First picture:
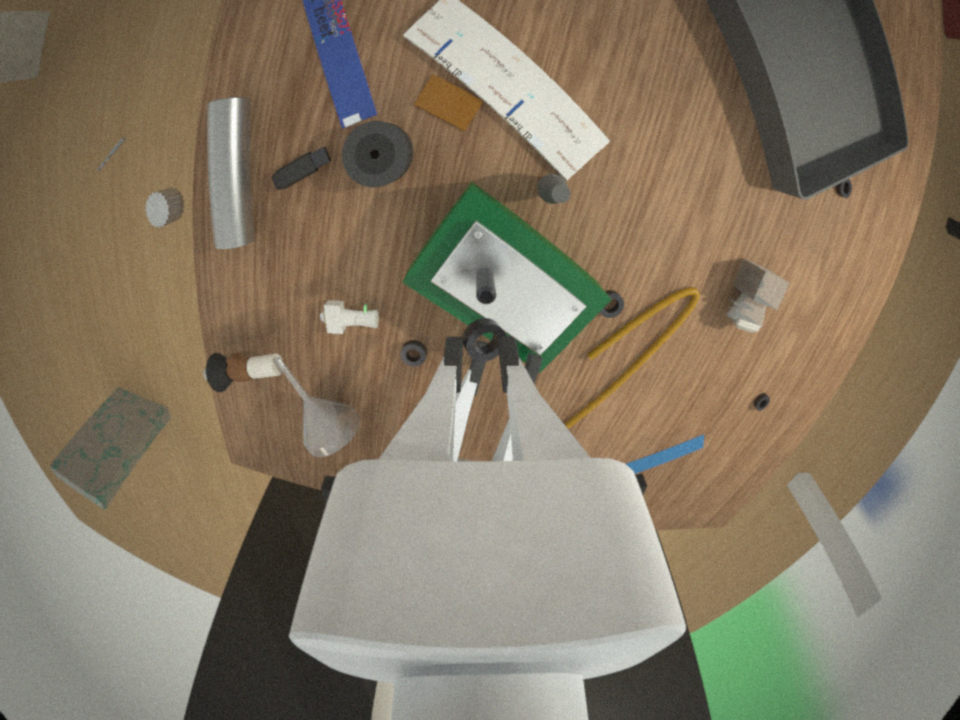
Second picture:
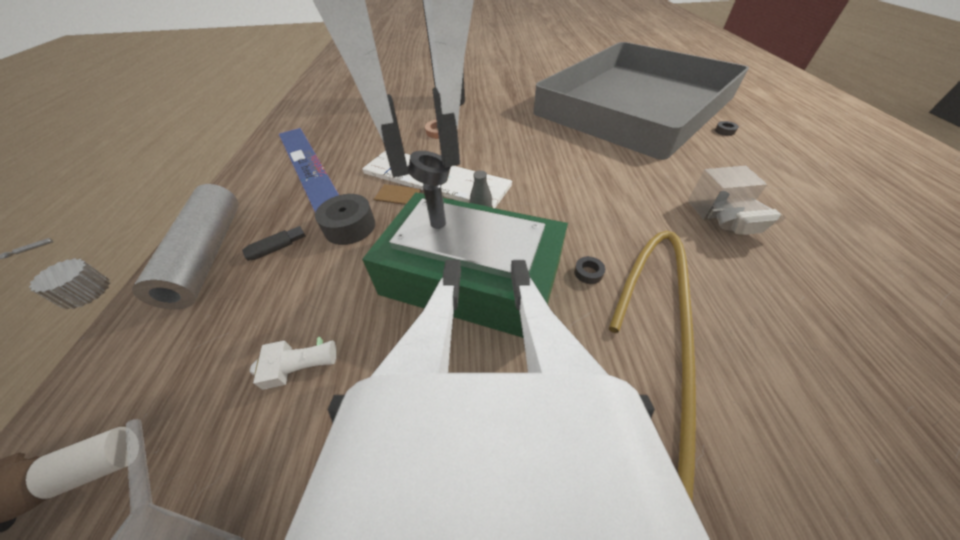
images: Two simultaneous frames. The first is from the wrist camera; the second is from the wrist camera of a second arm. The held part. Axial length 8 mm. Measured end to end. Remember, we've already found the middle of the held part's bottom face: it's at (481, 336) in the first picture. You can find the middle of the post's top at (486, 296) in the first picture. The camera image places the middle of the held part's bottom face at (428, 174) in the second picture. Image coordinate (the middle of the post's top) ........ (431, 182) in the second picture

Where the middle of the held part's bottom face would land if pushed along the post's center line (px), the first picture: (481, 322)
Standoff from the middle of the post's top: 15.4 mm

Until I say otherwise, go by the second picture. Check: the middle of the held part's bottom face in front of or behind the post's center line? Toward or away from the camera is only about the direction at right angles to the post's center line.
In front

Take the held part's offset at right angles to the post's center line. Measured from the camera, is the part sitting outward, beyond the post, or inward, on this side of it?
Inward
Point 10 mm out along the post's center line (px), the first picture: (486, 304)
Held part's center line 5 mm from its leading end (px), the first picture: (485, 340)
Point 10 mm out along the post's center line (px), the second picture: (428, 167)
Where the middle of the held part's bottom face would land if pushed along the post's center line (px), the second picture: (432, 198)

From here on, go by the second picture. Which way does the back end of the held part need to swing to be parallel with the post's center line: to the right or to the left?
Left
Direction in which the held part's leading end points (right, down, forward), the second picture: [-0.29, 0.69, 0.66]
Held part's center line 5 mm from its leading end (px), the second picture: (429, 166)

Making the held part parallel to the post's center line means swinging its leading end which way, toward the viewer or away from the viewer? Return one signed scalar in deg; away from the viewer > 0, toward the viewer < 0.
1
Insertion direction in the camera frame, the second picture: [0.03, 0.65, 0.76]

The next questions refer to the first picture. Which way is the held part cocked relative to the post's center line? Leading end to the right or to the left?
Left

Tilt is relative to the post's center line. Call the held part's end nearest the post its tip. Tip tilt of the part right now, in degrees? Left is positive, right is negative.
+19°
